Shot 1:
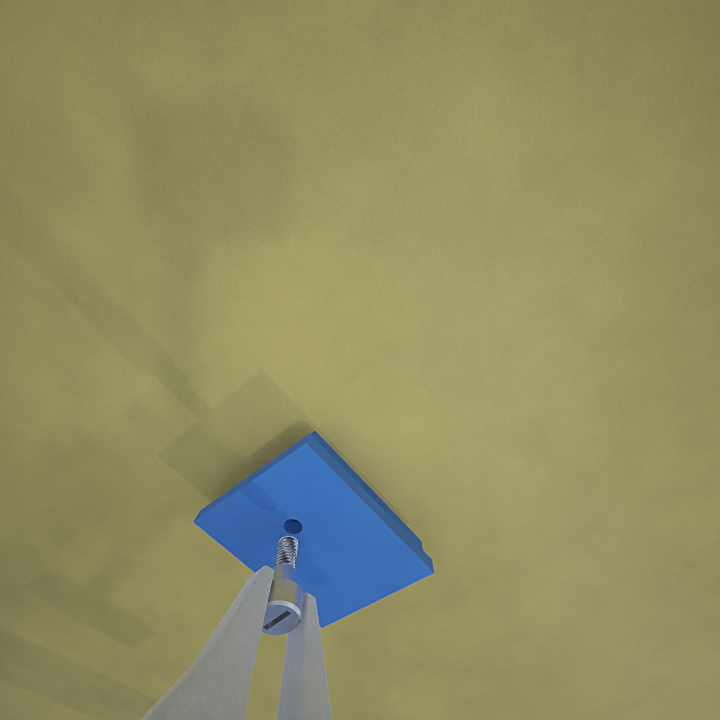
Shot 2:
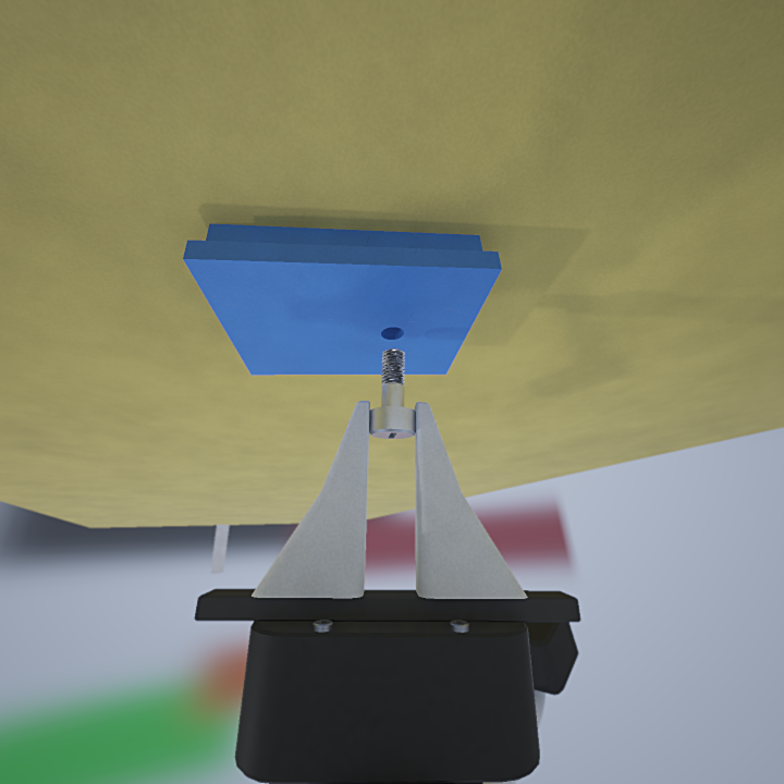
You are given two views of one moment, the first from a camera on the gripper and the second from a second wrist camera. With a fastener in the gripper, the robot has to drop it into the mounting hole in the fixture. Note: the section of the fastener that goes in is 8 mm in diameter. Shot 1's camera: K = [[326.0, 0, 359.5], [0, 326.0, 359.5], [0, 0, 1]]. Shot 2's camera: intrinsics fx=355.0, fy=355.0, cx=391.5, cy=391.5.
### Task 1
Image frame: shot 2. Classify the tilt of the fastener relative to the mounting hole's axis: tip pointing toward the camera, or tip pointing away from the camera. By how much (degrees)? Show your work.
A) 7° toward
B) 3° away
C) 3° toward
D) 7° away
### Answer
If it were straight, the fastener would be seen about 60° from end-on
It's seen about 67° from end-on
Its rear end leans 67 - 60 = 7° away from the camera, so its tip points toward the camera
Final answer: A
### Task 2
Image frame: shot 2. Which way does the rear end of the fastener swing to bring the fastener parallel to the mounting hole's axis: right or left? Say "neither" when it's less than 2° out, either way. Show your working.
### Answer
Tip at (393, 352)
20 mm back along its center line: (392, 408)
If it were straight, that would be at (396, 406)
The difference has a component of 4.2 px left
At about 3.04 px/mm, that's 4.2 / 3.04 = 1.4 mm
Its rear end leans asin(1.4 / 20) = 4° that way, so its tip points right
Final answer: right
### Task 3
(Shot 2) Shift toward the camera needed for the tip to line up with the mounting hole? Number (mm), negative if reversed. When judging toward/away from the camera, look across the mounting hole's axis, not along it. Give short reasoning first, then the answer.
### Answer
Shot 2: tip at (393, 352), mounting hole at (392, 333)
Shot 1: tip at (288, 542), mounting hole at (292, 526)
Let g be the gap along the axis, d the offset away from shot 2's camera, and s the offset to the right in shot 2
s ≈ -0.1 mm
In shot 2 it looks 6.5 mm out along the axis: 0.84 g + 0.54 d = 6.5
In shot 1 it looks 5.8 mm out along the axis: 0.76 g - 0.58 d - 0.3 s = 5.8
Solving: g = 7.7 mm, d = 0.1 mm
Final answer: +0.1
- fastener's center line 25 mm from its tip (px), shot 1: (278, 607)
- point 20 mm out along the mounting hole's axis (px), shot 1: (279, 572)
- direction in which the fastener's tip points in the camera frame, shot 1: [-0.08, -0.31, 0.95]
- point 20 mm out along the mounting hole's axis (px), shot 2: (395, 384)
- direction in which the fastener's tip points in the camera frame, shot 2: [0.01, -0.96, 0.29]
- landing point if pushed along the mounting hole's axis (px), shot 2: (392, 333)
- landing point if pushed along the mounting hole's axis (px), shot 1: (293, 526)
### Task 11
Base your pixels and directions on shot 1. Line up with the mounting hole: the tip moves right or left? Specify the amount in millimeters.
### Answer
left, 0.1 mm
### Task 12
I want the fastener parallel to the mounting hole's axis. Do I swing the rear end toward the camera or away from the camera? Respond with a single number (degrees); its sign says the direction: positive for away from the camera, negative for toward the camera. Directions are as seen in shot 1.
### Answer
+4
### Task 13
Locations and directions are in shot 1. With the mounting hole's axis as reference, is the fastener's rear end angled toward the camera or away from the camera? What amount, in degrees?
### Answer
toward, 4°
